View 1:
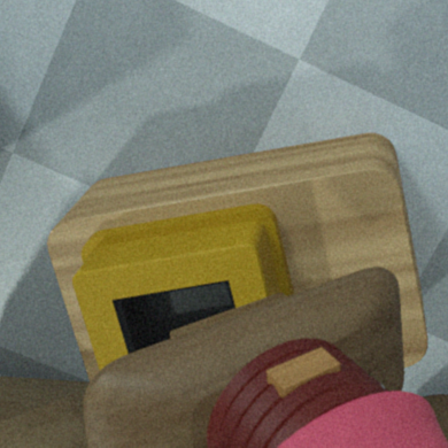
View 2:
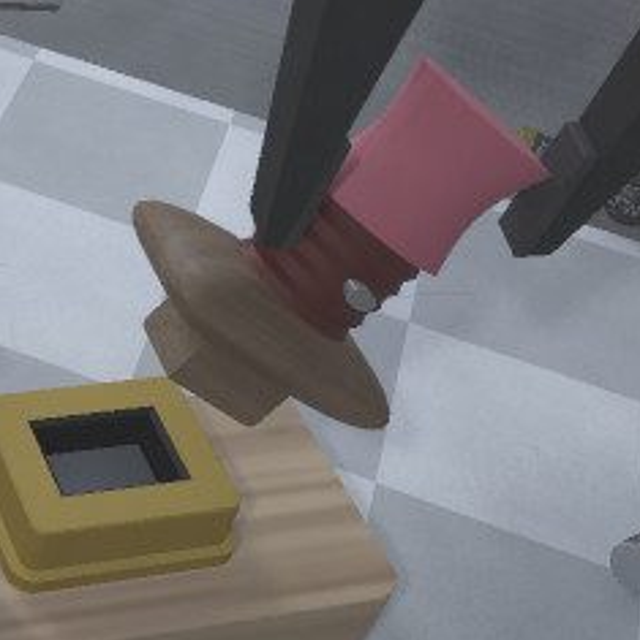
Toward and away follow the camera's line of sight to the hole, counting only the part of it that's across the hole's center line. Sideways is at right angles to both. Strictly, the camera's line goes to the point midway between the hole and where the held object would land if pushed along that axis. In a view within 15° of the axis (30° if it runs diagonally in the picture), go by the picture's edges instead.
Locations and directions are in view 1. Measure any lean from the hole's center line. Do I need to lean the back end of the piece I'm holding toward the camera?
No.
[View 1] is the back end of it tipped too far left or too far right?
right
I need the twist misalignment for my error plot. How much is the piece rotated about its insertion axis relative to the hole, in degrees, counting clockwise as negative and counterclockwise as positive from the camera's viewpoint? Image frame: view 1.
-9°
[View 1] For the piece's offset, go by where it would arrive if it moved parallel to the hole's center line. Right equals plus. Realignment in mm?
-9.6 mm
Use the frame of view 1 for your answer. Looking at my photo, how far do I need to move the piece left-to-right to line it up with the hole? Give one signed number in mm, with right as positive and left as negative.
-9.6 mm
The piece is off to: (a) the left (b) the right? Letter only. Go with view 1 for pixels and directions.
b
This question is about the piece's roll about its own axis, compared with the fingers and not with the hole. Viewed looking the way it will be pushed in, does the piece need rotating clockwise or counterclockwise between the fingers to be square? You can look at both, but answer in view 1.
clockwise
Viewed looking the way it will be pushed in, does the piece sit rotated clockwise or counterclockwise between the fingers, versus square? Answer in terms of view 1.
counterclockwise
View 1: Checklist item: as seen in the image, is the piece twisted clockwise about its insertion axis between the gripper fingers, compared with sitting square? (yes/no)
No
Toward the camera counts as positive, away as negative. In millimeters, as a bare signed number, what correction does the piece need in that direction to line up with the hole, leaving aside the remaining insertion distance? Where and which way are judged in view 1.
-8.8
